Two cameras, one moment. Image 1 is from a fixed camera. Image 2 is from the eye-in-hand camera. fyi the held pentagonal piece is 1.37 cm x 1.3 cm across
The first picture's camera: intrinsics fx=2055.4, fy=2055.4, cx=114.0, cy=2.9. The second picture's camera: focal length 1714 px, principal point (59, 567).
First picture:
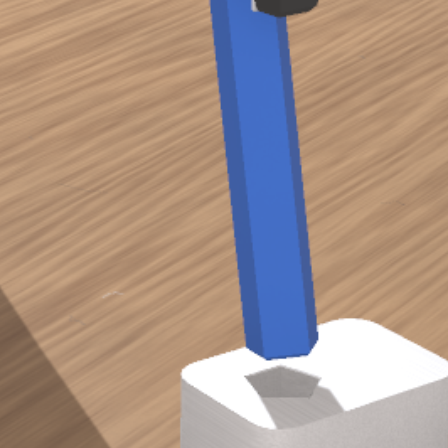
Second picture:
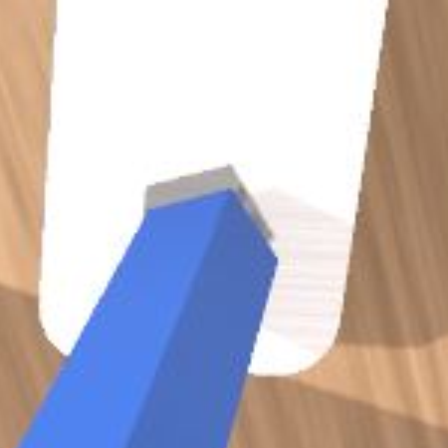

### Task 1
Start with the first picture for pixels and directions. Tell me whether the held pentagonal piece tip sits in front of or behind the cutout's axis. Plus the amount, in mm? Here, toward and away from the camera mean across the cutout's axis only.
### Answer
In front, 0.1 mm
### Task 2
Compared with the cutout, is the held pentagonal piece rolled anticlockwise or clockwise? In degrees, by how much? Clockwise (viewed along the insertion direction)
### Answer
Anticlockwise, 3.7°
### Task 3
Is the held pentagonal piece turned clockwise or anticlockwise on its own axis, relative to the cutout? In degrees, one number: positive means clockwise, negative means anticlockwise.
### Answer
-3.7
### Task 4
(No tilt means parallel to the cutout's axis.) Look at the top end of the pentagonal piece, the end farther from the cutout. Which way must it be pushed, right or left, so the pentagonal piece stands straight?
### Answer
Right
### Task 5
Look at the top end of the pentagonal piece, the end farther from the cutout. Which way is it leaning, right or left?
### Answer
Left
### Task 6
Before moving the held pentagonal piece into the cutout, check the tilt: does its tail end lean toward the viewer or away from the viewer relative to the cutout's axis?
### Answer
Away
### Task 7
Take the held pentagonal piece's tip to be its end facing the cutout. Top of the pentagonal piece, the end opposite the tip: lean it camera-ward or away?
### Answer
Camera-ward
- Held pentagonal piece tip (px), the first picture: (284, 350)
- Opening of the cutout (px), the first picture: (283, 382)
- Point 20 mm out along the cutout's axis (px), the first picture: (286, 283)
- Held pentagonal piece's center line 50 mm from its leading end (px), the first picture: (256, 86)
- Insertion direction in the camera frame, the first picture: [-0.01, 0.96, 0.27]
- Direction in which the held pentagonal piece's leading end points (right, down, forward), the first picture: [0.11, 0.99, 0.11]
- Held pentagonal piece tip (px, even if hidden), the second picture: (206, 253)
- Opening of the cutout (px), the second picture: (201, 232)
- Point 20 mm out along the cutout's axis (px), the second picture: (217, 296)
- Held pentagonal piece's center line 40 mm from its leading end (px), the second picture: (146, 402)
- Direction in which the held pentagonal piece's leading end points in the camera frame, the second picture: [0.19, -0.45, 0.87]
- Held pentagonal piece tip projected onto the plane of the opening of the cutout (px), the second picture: (201, 233)
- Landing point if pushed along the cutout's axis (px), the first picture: (283, 382)
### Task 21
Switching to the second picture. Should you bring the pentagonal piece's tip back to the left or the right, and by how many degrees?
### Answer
The left, 10.6°
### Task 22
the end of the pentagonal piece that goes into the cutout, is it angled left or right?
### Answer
right
